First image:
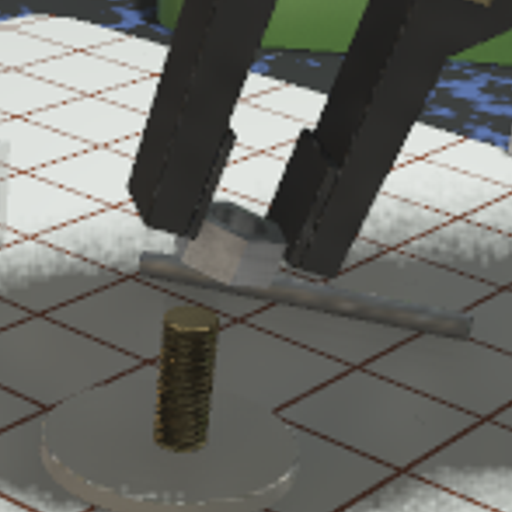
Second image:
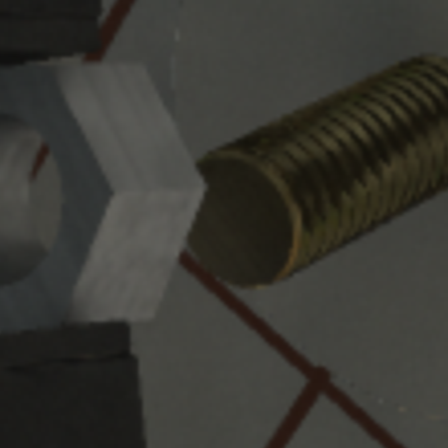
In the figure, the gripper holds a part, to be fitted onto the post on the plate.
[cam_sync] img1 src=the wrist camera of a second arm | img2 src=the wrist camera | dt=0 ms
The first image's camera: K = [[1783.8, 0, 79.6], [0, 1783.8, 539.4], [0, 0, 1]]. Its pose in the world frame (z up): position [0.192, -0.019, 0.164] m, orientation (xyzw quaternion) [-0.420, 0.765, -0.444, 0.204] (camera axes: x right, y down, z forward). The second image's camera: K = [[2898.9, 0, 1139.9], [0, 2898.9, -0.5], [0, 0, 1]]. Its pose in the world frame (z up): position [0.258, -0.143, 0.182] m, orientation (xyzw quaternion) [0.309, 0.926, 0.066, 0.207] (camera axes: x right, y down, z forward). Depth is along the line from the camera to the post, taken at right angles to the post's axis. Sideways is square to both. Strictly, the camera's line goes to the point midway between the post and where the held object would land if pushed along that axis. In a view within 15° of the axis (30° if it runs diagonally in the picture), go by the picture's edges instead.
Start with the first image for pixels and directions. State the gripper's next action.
Tilt the part's tail end 15° to the left and 4° nearer to the camera, pivoting on its leading end. Shift the part 3 mm to the left and 4 mm nearer to the camera. Then guide it straight on.
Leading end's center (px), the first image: [220, 265]
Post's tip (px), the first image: [192, 316]
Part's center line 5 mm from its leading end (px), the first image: [234, 232]
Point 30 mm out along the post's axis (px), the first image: [213, 101]
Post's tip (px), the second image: [235, 221]
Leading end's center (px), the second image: [94, 193]
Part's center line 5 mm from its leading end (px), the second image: [21, 198]
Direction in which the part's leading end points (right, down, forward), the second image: [0.38, 0.02, 0.92]
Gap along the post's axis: 6 mm
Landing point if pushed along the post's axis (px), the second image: [174, 156]
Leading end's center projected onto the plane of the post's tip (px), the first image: [216, 308]

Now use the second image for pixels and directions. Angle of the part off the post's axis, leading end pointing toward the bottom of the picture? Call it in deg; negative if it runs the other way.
15

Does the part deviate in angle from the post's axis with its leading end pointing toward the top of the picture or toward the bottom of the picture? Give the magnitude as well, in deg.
15° down
